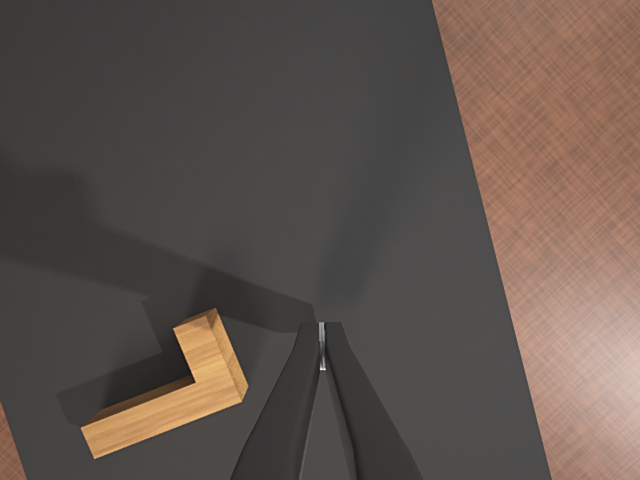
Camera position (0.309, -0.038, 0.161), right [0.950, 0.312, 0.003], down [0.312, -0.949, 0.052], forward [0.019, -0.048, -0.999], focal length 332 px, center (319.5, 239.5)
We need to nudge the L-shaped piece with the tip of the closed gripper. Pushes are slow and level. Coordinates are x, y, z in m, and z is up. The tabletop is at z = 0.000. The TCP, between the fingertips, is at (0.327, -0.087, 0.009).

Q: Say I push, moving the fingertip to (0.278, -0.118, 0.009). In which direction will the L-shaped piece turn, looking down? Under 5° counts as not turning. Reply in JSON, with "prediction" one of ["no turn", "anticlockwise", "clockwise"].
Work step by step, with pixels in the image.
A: The push goes from (321, 335) to (202, 365).
In the image, it goes mostly left.
The center of mass is at (178, 389).
The push's line passes above the center of mass.
Pushing left, above the center of mass, turns it counterclockwise.
Answer: {"prediction": "anticlockwise"}

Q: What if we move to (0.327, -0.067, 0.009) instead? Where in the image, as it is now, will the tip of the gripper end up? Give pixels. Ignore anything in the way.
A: (335, 293)
